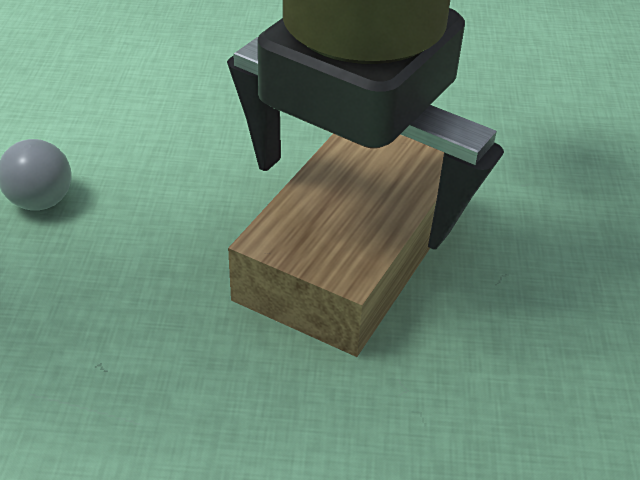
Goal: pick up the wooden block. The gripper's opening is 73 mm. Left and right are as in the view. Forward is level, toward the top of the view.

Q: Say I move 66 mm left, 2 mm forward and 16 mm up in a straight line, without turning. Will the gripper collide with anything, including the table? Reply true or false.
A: false
